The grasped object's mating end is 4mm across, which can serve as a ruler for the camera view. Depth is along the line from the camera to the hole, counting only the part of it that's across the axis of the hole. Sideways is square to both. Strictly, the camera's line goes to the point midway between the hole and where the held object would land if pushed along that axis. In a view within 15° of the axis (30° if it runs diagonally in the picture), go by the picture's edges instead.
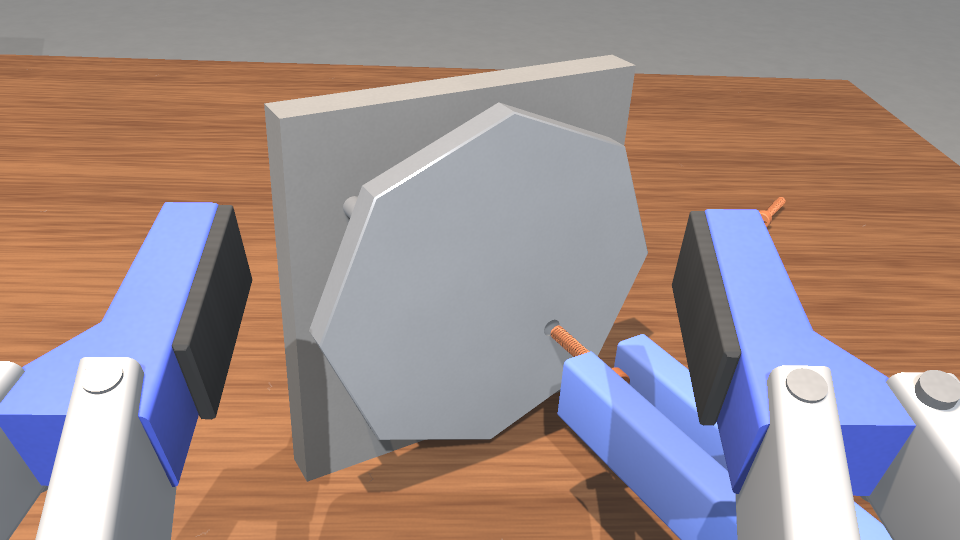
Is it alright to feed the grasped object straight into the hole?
Yes. It's lined up and straight, so push it straight in.
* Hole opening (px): (551, 327)
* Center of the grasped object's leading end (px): (556, 331)
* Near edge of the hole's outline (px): (547, 323)
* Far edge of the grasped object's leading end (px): (559, 334)
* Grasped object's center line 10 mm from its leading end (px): (578, 351)
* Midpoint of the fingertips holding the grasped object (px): (600, 373)
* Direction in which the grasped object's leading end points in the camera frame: [-0.51, -0.46, 0.72]
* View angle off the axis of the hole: 50°
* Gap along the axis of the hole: 2 mm
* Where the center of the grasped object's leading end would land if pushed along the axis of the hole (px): (551, 327)
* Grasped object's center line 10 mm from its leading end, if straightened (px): (578, 351)
